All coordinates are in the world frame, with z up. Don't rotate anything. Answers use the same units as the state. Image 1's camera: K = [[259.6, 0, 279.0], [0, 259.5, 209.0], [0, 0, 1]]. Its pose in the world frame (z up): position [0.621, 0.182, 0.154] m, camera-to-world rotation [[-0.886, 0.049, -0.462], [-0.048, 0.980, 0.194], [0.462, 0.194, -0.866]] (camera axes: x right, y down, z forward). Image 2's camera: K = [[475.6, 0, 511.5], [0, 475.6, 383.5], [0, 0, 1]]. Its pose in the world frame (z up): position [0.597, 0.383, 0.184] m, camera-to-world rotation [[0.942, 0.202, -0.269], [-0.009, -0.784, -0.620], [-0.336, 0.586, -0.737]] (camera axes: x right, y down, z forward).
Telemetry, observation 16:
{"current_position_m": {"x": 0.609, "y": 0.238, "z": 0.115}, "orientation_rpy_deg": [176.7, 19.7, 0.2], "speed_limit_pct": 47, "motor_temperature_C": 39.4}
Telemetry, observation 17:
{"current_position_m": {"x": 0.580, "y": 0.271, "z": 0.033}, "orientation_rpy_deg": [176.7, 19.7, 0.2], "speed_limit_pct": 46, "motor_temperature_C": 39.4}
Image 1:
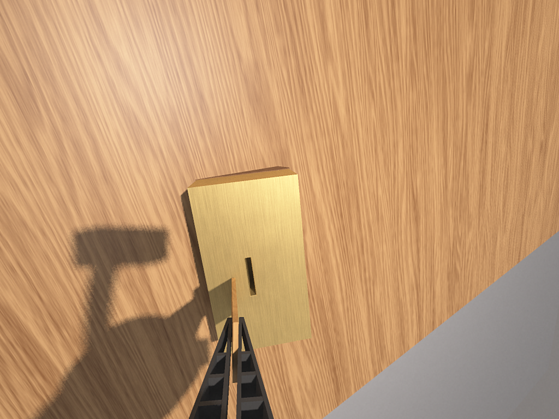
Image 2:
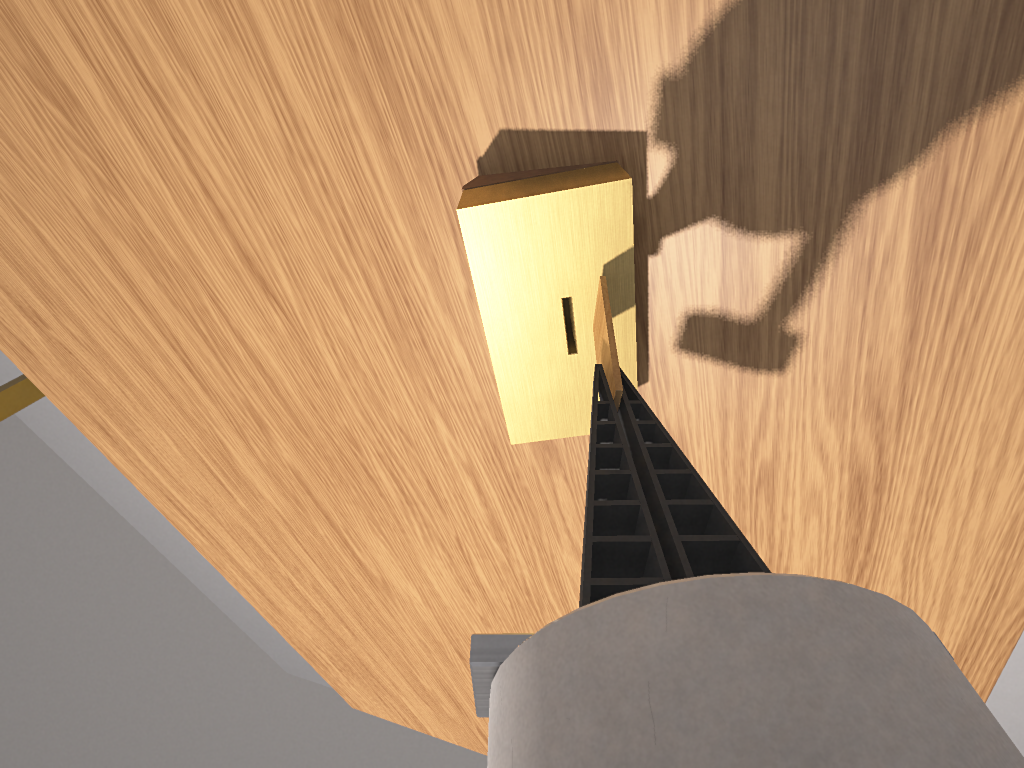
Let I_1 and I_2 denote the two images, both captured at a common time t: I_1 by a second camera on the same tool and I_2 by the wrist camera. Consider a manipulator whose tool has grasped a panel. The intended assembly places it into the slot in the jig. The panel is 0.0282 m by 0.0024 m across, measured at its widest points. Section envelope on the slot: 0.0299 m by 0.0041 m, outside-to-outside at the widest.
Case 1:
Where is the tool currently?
{"x": 0.580, "y": 0.271, "z": 0.033}
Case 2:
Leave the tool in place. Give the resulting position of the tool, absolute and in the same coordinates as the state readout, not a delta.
{"x": 0.580, "y": 0.271, "z": 0.033}
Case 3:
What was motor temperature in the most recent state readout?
39.4 C
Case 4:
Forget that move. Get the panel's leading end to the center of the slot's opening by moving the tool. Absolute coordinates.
{"x": 0.568, "y": 0.257, "z": 0.035}
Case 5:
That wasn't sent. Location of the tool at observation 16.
{"x": 0.609, "y": 0.238, "z": 0.115}
